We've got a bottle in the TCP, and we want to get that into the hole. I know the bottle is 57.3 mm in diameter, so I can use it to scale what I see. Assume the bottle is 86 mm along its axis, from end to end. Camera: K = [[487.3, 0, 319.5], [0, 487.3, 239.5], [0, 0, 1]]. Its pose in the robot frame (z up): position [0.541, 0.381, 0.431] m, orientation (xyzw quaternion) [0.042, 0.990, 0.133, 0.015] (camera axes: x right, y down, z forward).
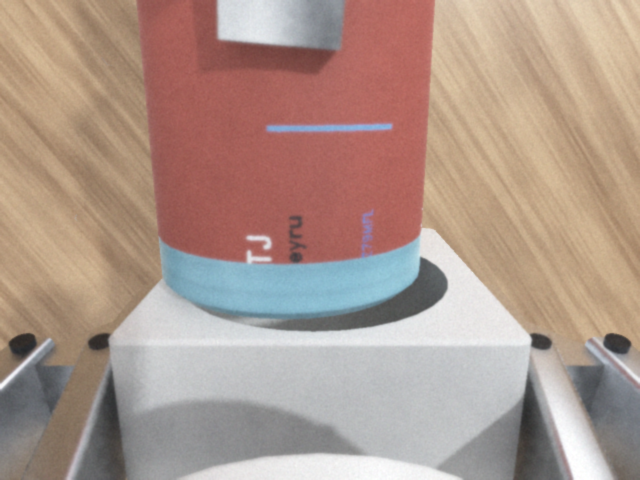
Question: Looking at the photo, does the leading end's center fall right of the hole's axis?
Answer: No
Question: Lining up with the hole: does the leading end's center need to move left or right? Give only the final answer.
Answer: Right
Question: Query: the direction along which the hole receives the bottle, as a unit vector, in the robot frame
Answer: [0.09, 1.00, -0.01]
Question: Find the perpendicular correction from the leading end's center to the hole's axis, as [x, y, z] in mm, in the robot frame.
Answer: [-5.2, 0.5, 0.1]
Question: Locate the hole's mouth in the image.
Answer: [315, 273]
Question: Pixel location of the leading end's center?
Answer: [292, 269]
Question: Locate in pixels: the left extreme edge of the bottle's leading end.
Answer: [176, 271]
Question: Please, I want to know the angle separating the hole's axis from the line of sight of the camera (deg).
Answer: 70.3
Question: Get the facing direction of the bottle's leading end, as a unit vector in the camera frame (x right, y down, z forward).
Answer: [0.00, 0.96, 0.27]
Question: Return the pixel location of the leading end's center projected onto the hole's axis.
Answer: [315, 270]
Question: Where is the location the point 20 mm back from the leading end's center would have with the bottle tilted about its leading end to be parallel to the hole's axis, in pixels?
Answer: [291, 184]
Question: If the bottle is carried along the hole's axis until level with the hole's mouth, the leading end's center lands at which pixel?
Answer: [292, 272]
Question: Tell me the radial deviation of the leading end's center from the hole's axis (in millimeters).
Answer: 5.2
